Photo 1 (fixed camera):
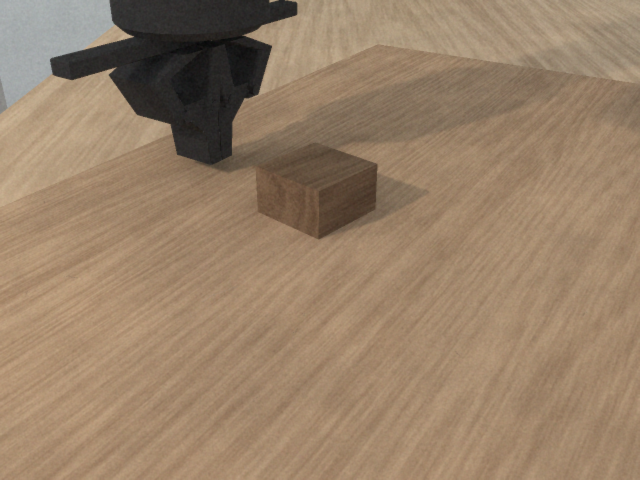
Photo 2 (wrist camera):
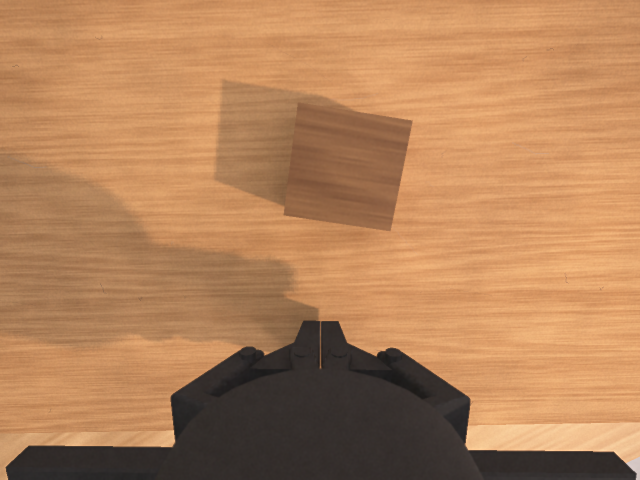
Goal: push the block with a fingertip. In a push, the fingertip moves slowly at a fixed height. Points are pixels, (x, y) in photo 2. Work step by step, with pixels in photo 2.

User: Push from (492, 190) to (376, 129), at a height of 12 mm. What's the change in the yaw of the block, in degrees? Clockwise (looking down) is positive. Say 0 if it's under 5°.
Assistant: Center of mass: (343, 169)
Looking along the push, its line passes 14 mm right of the center of mass.
Pushing on the right turns it counterclockwise.
Answer: -17
